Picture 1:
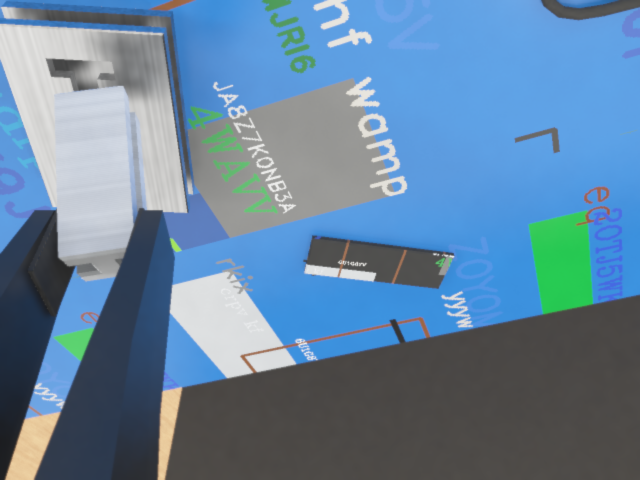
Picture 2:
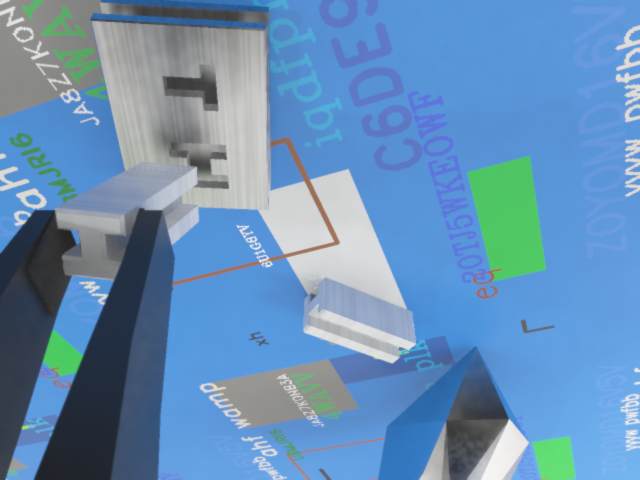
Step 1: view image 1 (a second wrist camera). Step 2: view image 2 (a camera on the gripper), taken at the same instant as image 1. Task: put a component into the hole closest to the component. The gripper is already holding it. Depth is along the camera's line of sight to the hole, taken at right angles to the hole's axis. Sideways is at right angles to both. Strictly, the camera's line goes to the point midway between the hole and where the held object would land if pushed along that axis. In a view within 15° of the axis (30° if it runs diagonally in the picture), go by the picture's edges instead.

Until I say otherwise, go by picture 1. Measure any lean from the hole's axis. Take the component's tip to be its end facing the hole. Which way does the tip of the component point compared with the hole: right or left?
Left
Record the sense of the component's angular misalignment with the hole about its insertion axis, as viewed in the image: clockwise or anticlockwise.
anticlockwise
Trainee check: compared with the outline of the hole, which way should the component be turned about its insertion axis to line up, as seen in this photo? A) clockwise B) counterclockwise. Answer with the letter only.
A
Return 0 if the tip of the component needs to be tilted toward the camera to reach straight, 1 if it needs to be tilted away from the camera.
1
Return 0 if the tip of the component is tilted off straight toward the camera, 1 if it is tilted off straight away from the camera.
0
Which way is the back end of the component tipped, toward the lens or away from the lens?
Away from the lens
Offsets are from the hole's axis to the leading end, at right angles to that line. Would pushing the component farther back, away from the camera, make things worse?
No
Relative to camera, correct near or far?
Far
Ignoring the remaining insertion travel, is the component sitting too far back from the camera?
No.
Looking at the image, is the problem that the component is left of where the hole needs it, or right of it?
It's right of it.
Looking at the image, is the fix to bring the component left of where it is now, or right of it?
The fix is to bring it left.
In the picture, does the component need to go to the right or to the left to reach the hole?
It needs to go to the left.
